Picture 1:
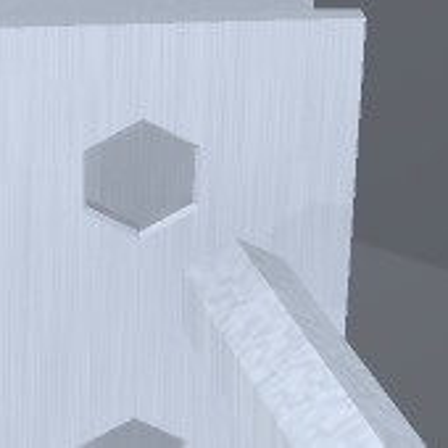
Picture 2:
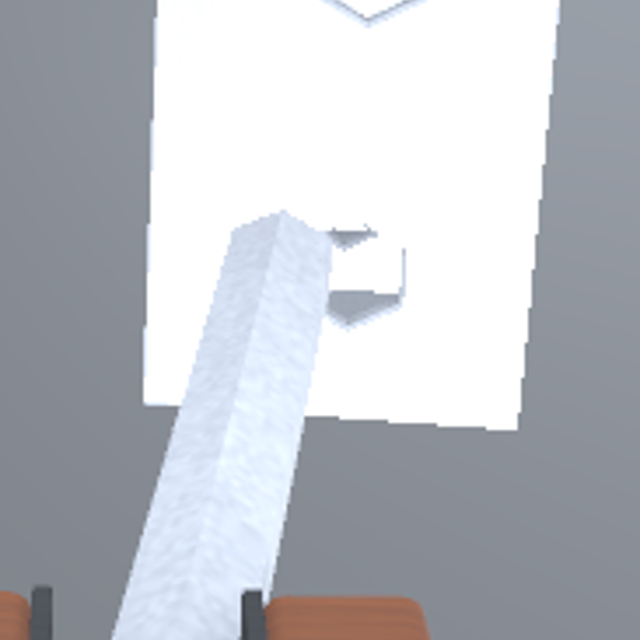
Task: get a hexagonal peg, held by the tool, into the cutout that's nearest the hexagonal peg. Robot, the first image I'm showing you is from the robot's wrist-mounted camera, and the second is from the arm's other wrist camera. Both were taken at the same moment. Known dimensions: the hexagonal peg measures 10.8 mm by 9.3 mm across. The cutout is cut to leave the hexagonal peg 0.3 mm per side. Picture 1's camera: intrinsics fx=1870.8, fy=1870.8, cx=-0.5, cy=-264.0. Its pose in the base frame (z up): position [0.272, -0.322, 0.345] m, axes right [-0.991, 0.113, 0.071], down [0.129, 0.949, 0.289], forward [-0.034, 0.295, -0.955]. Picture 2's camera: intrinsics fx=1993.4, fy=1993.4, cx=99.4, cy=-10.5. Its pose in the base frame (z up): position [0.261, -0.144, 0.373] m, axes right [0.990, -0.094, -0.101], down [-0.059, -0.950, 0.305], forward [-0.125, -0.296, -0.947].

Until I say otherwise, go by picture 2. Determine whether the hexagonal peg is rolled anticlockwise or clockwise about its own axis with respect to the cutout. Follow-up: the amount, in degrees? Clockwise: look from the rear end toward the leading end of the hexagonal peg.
anticlockwise, 1°
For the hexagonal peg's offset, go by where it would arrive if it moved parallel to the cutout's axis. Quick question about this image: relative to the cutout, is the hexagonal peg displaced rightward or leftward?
It's displaced leftward.
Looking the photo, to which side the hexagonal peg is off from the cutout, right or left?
Left
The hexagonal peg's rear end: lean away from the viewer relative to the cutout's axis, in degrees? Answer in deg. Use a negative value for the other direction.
7
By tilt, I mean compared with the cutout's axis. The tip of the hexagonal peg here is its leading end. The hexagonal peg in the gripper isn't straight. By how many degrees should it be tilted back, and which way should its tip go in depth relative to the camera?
7°, tip away from the camera
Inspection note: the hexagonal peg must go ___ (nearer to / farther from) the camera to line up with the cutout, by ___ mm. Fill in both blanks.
Farther from, 6.5 mm
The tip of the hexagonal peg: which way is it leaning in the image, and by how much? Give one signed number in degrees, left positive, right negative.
-7°
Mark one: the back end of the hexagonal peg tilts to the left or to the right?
left
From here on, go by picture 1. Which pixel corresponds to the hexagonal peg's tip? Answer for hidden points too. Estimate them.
(231, 289)
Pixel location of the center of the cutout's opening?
(141, 179)
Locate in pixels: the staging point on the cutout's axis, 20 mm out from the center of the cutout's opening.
(176, 305)
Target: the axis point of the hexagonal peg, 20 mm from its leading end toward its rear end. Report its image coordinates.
(307, 404)
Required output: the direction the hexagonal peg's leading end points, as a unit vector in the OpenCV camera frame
[-0.18, -0.16, 0.97]
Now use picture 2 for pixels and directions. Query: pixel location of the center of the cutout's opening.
(350, 275)
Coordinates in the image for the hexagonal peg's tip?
(282, 254)
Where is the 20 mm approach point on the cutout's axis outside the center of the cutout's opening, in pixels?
(354, 375)
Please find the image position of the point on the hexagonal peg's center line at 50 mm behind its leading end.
(190, 629)
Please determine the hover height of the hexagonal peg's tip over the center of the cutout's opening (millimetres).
8.9 mm
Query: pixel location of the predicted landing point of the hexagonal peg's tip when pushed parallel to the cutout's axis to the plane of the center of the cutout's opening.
(283, 214)
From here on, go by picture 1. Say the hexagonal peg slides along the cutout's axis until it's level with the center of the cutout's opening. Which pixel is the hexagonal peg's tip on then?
(213, 235)
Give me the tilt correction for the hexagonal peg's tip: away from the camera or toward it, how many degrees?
Toward the camera, 5°
